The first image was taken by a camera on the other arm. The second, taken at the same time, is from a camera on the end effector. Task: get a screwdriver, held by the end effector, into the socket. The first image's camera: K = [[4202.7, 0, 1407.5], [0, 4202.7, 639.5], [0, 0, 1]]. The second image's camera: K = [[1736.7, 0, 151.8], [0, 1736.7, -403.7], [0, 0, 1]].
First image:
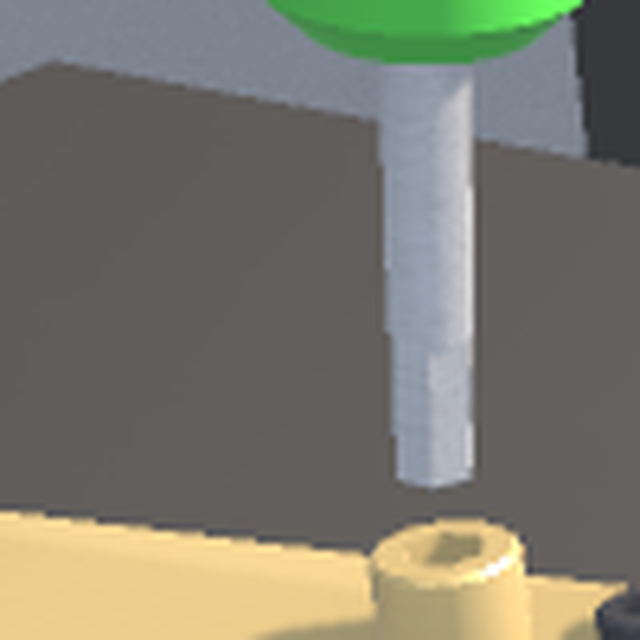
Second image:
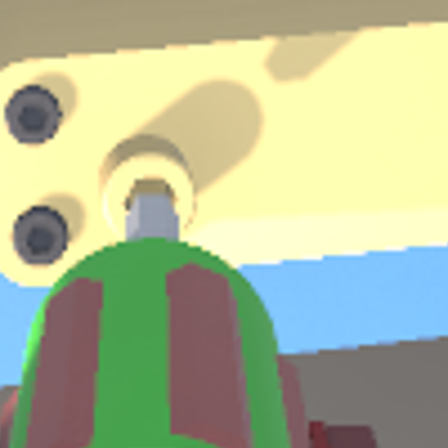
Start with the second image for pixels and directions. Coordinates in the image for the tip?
(152,216)
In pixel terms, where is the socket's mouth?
(150,201)
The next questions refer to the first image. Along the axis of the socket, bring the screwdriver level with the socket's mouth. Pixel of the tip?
(445,553)
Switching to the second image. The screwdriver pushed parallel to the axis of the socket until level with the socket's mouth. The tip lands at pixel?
(145,196)
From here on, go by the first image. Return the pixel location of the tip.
(434,473)
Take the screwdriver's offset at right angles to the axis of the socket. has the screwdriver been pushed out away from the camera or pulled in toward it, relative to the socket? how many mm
pulled in toward the camera, 0.7 mm
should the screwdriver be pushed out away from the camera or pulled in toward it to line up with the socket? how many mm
pushed out away from the camera, 0.7 mm
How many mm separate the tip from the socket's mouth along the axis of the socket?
5.6 mm
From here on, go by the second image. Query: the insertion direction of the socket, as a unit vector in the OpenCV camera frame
[-0.12, 0.00, 0.99]
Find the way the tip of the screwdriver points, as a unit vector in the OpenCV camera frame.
[0.00, 0.00, 1.00]
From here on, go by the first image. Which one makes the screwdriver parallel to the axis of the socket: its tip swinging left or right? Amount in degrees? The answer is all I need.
Right, 5°
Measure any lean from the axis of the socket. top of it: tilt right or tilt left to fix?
left
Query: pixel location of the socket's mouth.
(443,549)
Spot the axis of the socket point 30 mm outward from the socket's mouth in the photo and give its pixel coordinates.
(382,100)
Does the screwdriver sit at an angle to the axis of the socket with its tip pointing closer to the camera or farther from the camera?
Farther
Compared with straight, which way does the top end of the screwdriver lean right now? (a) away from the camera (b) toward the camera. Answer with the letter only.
b
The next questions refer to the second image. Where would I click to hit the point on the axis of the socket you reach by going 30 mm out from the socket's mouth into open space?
(191,324)
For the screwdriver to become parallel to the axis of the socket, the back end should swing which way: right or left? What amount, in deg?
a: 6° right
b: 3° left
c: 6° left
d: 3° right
a
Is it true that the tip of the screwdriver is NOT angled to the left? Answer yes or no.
yes
